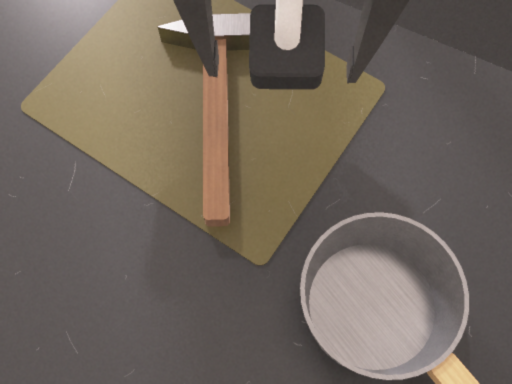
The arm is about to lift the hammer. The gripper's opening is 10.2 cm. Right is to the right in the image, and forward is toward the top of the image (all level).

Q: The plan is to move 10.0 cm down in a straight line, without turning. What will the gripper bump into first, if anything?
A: The hammer
